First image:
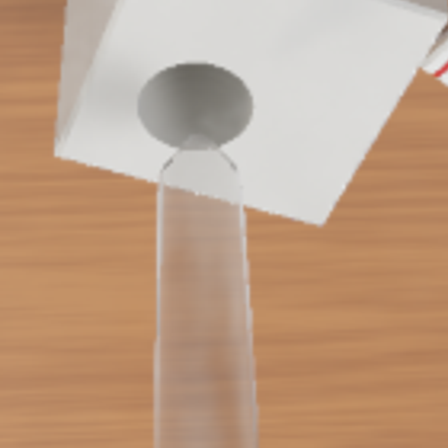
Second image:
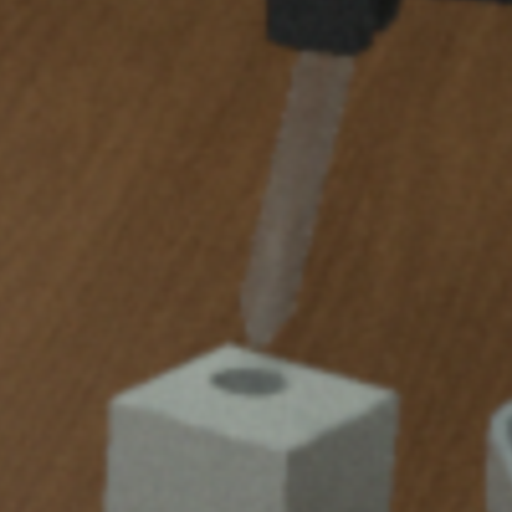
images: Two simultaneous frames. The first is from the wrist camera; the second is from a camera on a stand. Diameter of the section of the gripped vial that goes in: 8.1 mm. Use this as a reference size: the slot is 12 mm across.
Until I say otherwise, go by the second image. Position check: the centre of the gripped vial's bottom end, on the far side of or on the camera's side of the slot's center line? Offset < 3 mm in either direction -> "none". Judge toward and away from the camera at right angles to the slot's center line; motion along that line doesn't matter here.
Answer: none

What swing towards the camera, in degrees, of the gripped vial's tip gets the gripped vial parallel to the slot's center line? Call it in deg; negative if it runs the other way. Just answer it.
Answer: 2

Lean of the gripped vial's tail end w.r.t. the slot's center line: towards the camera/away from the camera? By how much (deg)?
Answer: 2° towards
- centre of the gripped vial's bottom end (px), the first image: (198, 142)
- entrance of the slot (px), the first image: (195, 107)
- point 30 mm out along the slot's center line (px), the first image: (197, 329)
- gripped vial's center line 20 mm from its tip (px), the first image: (202, 264)
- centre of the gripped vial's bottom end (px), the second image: (256, 346)
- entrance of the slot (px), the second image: (250, 382)
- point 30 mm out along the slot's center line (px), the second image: (262, 194)
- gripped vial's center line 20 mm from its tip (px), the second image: (285, 226)
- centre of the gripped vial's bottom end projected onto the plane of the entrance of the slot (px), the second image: (253, 383)
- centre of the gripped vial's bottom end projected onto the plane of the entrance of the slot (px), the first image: (198, 103)
